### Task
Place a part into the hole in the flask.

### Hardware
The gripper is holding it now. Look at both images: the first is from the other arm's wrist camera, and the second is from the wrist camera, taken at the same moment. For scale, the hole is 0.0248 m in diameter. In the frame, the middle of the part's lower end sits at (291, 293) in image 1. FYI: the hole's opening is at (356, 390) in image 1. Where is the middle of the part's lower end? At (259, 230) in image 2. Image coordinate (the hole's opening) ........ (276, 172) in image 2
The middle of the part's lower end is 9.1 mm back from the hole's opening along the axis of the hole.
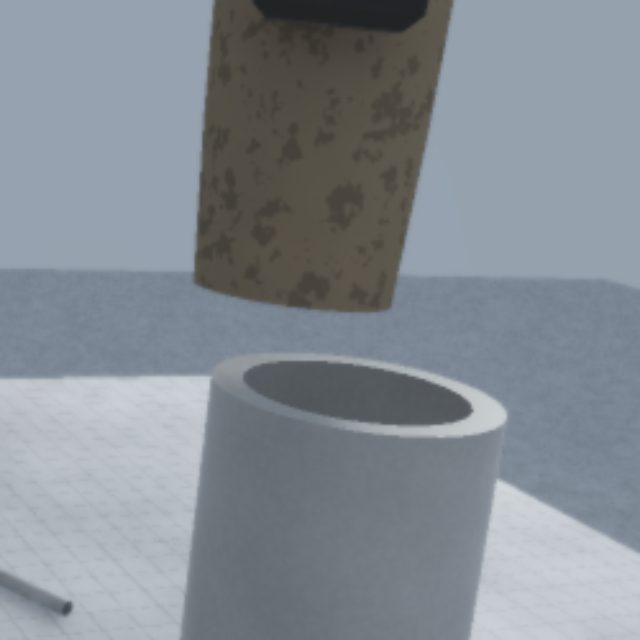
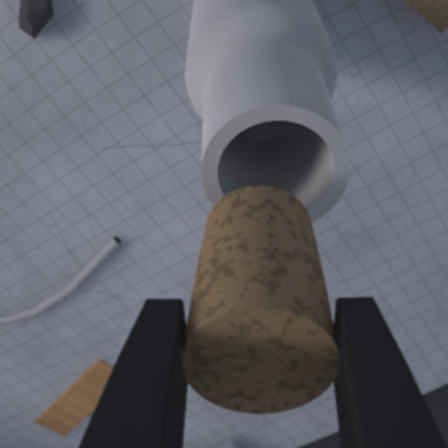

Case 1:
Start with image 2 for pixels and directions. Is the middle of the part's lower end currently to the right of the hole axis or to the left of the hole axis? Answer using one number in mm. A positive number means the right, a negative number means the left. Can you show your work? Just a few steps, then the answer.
Tip at (259, 230), hole at (276, 172)
Gap along the axis ≈ 9.1 mm
Pushed straight in, it lands at (256, 205)
Its miss has a component of 23.3 px to the left
Scale that way ≈ 4.67 px/mm
Offset = 23.3 / 4.67 = 5.0 mm
Answer: -5.0
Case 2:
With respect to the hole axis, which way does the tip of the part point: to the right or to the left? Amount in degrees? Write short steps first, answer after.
Tip at (259, 230)
30 mm back along its center line: (260, 334)
If it were straight, that would be at (269, 335)
The difference has a component of 8.9 px to the left
At about 5.88 px/mm, that's 8.9 / 5.88 = 1.5 mm
Its tail end leans asin(1.5 / 30) = 3° that way, so its tip points to the right
Answer: right, 3°
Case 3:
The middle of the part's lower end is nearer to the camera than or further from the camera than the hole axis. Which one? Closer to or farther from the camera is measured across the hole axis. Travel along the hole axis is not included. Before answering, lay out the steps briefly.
Image 2: tip at (259, 230), hole at (276, 172)
Image 1: tip at (291, 293), hole at (356, 390)
Let g be the gap along the axis, d the offset away from image 2's camera, and s the offset to the right in image 2
s ≈ -5.0 mm
In image 2 it looks 11.3 mm out along the axis: 0.53 g + 0.85 d + 0.03 s = 11.3
In image 1 it looks 9.7 mm out along the axis: 0.97 g - 0.04 d - 0.24 s = 9.7
Solving: g = 9.1 mm, d = 7.8 mm
Answer: further
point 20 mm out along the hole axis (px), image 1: (382, 209)
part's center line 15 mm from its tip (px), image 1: (309, 158)
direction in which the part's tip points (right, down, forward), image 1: [-0.11, 0.98, 0.15]
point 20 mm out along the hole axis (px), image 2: (284, 229)
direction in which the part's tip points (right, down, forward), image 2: [-0.03, -0.53, 0.85]
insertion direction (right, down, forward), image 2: [-0.08, -0.54, 0.84]
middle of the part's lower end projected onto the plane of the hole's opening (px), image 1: (281, 371)
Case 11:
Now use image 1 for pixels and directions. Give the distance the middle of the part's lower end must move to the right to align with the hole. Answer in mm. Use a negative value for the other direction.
8.4
